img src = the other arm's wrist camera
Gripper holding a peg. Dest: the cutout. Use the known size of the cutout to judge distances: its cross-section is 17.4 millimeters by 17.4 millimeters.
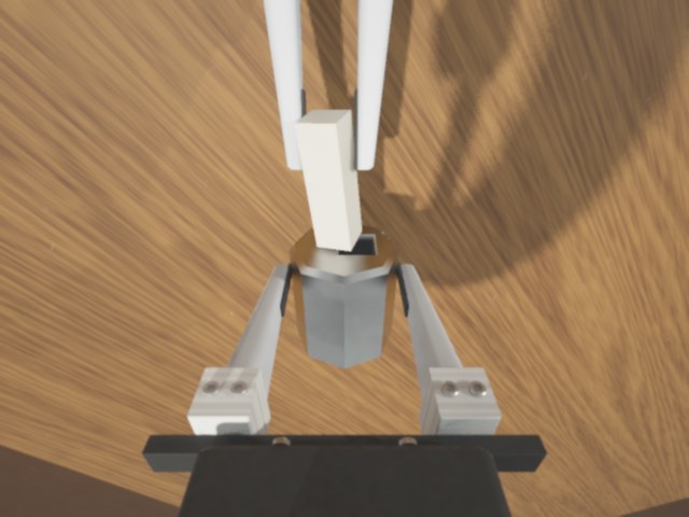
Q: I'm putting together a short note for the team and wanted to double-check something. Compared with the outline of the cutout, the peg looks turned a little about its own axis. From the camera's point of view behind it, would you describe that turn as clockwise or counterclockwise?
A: Clockwise
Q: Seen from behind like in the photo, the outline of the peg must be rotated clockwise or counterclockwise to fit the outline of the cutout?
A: counterclockwise
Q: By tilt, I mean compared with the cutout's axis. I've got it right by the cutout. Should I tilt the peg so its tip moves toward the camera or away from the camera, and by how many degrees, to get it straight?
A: Tip toward the camera, 3°
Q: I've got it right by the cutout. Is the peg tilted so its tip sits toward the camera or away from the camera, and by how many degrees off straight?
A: Tip away from the camera, 3°
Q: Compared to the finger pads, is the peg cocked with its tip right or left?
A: Right
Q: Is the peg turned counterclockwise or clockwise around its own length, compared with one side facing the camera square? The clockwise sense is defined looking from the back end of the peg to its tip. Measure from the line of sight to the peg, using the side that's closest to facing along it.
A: Clockwise
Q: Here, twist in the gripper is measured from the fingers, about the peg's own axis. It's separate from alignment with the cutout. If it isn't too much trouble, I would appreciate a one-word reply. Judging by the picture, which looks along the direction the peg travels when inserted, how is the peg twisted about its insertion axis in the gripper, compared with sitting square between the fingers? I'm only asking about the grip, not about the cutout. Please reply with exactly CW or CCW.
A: CW
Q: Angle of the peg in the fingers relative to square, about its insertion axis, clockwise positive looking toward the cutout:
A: +20°
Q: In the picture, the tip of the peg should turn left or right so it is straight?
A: left
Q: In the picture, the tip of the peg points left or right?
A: right
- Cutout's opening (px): (356,244)
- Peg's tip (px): (340,238)
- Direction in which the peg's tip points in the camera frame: [0.11, 0.79, 0.61]
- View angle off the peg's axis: 56°
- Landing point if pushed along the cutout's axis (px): (340,242)
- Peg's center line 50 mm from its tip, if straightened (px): (339,130)
